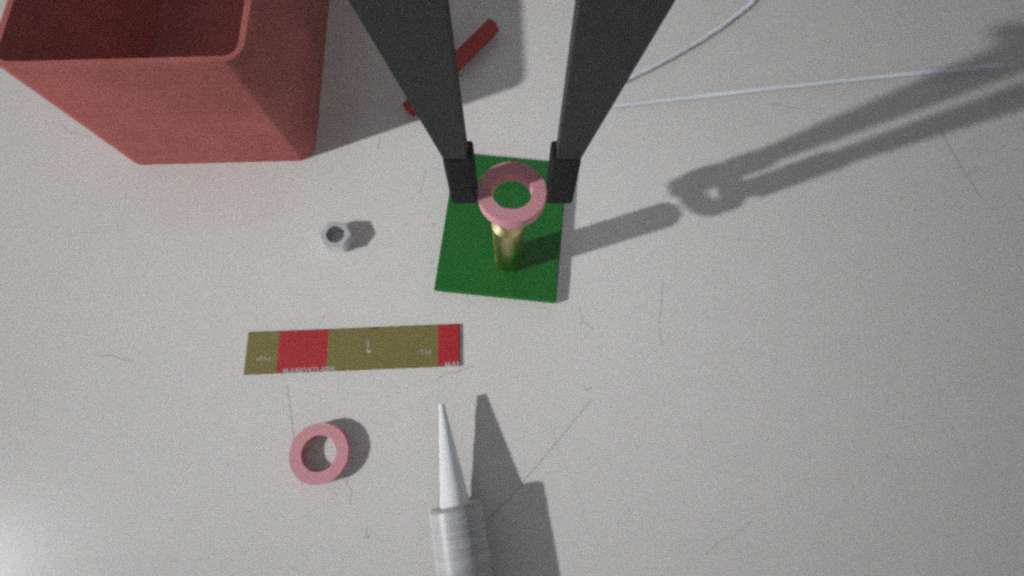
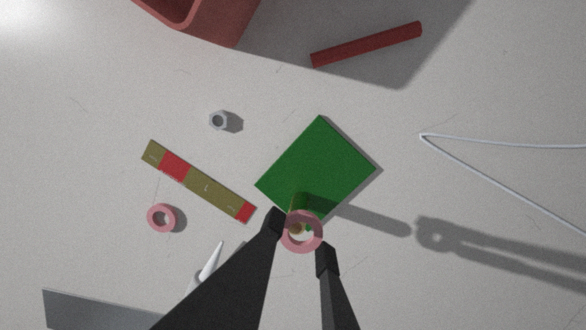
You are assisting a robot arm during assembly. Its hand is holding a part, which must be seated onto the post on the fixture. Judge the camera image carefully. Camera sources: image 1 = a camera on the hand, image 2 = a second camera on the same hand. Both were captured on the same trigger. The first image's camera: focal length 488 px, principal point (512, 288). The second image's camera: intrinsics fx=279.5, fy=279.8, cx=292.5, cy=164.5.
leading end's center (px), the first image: (511, 198)
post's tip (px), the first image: (507, 220)
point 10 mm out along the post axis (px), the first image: (507, 209)
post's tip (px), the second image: (294, 227)
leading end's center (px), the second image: (301, 229)
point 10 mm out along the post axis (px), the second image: (293, 236)
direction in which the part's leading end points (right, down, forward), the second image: [0.07, -0.25, 0.96]
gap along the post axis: 8 mm
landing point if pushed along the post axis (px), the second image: (302, 222)
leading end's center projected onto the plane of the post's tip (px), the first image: (511, 207)
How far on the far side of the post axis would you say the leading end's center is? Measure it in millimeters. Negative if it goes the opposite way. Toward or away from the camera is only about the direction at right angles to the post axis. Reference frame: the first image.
5
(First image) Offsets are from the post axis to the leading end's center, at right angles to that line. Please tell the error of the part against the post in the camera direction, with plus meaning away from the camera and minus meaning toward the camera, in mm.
+5 mm
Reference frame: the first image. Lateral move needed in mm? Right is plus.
-2 mm
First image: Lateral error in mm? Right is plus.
2 mm
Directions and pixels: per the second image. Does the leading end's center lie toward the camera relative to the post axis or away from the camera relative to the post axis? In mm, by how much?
toward, 4 mm
